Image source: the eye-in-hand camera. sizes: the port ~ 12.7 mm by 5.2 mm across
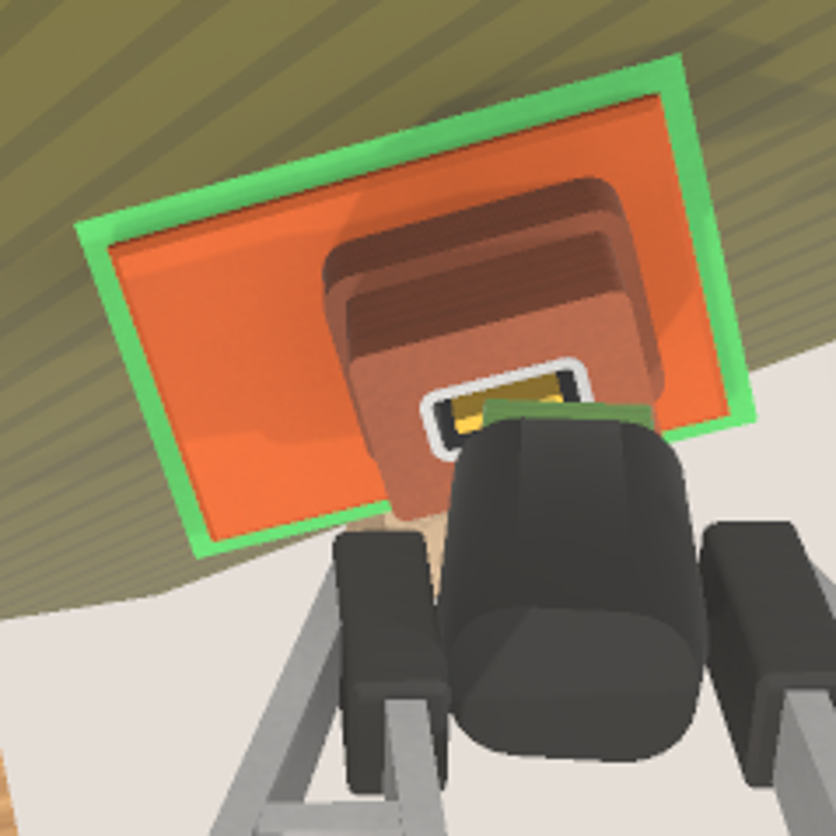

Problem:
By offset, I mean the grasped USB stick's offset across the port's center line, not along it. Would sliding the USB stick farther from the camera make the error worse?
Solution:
No

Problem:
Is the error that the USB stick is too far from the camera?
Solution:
No

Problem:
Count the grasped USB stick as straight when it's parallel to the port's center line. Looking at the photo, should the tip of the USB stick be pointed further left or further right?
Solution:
It should be pointed further left.

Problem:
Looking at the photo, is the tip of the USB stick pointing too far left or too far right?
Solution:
It's pointing too far right.

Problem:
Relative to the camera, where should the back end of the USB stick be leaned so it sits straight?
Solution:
Away from the camera

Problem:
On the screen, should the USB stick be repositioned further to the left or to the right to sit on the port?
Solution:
It should be repositioned further to the left.

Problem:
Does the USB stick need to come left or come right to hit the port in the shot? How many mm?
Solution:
Left, 4 mm

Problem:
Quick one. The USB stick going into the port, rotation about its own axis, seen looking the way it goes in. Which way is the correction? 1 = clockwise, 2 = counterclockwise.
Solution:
2

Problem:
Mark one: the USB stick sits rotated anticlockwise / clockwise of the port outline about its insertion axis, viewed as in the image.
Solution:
clockwise
